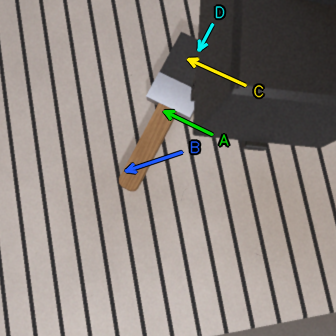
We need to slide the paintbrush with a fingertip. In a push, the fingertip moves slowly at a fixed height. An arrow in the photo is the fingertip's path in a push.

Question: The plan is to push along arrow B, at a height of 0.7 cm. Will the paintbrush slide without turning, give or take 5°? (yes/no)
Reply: no
